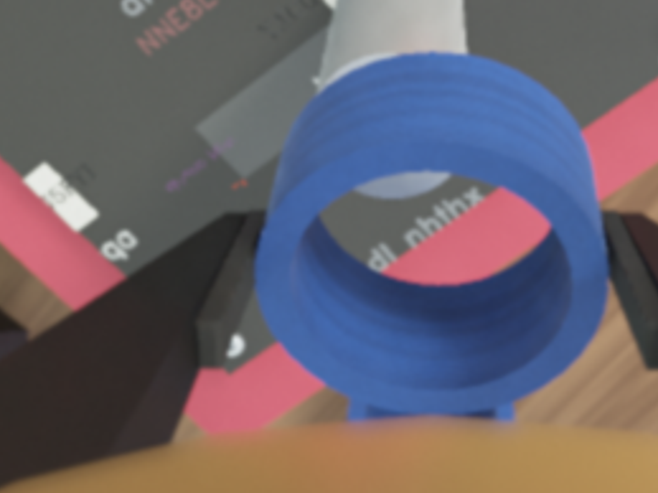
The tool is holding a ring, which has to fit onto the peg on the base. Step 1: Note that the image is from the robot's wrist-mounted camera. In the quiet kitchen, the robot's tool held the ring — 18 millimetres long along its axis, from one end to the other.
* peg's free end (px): (390, 127)
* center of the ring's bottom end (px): (435, 186)
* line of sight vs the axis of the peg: 26 degrees
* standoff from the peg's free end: 8.6 mm
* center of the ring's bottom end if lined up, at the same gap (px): (388, 159)
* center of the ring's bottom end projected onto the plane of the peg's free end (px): (435, 153)
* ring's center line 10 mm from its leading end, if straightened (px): (436, 230)

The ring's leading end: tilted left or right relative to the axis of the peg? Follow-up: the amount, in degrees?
2 degrees right

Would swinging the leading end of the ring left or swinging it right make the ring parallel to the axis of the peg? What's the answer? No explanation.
left

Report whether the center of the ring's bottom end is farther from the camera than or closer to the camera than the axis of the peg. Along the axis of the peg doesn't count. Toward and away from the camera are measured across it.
farther

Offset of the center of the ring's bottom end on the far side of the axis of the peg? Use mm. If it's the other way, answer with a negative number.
3.5

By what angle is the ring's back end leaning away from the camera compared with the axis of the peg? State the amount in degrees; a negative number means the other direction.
7
